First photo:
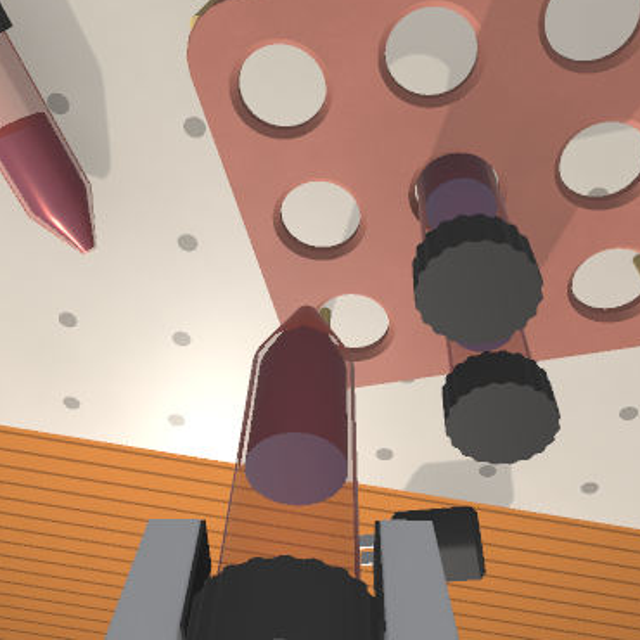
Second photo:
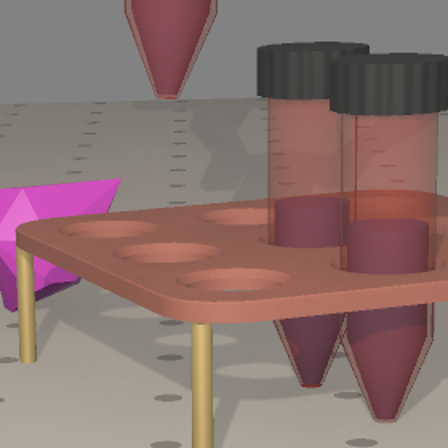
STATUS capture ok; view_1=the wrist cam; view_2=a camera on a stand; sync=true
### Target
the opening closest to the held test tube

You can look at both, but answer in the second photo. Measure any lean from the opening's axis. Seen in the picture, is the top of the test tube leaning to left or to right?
right
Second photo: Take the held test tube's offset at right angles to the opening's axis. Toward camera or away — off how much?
4.8 mm toward the camera.
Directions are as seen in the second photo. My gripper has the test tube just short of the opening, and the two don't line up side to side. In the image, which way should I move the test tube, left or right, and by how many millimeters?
Left, 0.6 mm
